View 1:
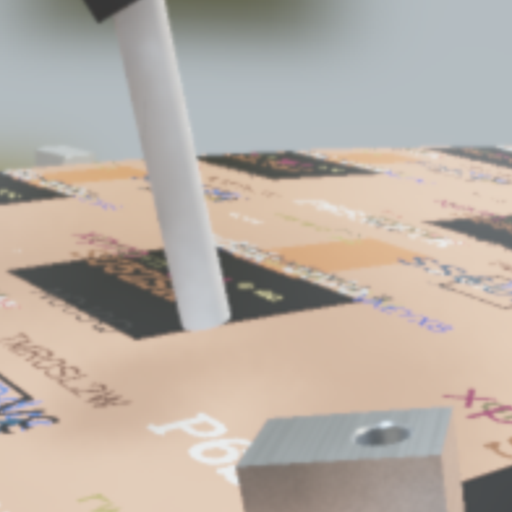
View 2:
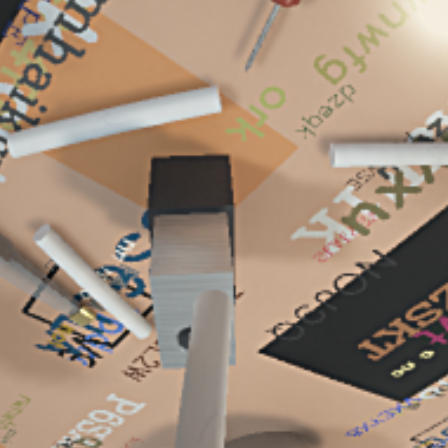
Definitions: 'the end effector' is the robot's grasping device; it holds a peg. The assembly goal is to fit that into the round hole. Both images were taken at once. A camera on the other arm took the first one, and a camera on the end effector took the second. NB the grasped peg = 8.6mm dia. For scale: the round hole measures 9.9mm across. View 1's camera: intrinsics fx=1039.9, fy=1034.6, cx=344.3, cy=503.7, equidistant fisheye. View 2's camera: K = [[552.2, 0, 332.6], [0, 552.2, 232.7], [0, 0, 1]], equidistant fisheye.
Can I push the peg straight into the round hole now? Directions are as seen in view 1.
Not yet. Swing the peg's rear end 6.8 degrees away from the camera, pivoting on its tip. Move the peg 27 mm right and 14 mm toward the camera. Then slide it straight in.
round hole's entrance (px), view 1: (382, 434)
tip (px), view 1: (206, 320)
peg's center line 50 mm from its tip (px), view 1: (146, 47)
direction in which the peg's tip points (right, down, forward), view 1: [0.15, 0.84, 0.52]
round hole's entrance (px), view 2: (194, 340)
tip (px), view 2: (214, 304)
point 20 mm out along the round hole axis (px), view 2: (196, 390)
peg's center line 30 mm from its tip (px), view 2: (203, 404)
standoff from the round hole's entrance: 22 mm
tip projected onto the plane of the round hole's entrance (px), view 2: (210, 252)
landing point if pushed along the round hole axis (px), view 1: (227, 432)
